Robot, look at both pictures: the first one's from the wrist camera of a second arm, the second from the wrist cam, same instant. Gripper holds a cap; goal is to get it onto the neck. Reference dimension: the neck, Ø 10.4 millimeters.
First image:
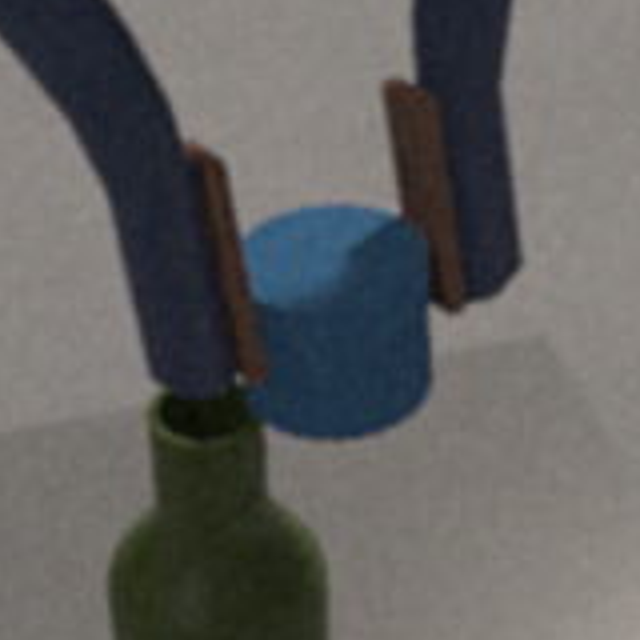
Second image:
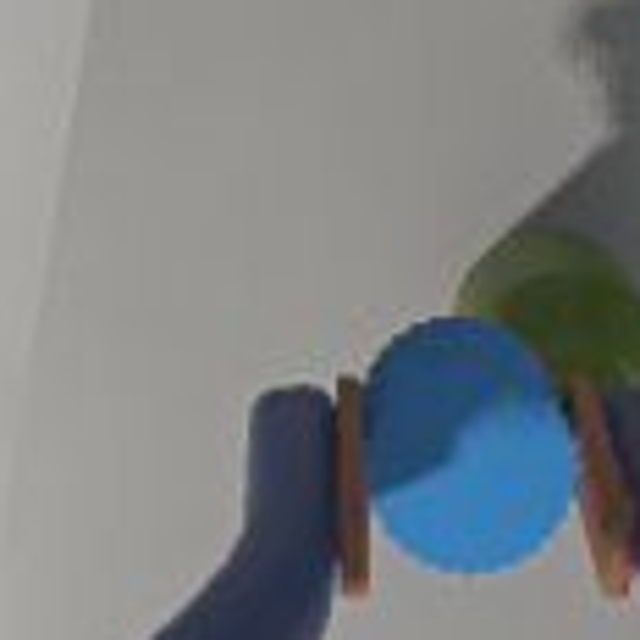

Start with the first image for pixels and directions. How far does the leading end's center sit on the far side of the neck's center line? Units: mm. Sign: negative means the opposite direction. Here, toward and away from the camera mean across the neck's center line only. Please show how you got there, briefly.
The first image: leading end at (339, 383), neck at (205, 409)
The second image: leading end at (455, 412), neck at (593, 442)
Let g be the gap along the axis, d the offset away from the first image's camera, and s the offset to the right in the first image
s ≈ 11.7 mm
In the first image it looks 1.5 mm out along the axis: 0.78 g + 0.63 d - 0.03 s = 1.5
In the second image it looks -10.0 mm across the axis (right is positive): -0.69 d - 0.73 s = -10.0
Solving: g = 0.7 mm, d = 2.1 mm
=> 2.1

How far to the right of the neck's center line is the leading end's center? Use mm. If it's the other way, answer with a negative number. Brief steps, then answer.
Leading end at (339, 383), neck at (205, 409)
Gap along the axis ≈ 0.7 mm
Pushed straight on, it lands at (339, 389)
Its miss has a component of 133.9 px right
Scale that way ≈ 11.42 px/mm
Offset = 133.9 / 11.42 = 11.7 mm
=> 11.7
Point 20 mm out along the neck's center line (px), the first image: (192, 215)
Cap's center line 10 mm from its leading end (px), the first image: (330, 288)
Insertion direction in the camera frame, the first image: [0.02, 0.77, 0.64]
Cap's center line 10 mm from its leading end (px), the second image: (466, 453)
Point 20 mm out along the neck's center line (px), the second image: (623, 523)
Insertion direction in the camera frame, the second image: [0.06, 0.00, 1.00]
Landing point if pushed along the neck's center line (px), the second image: (454, 409)
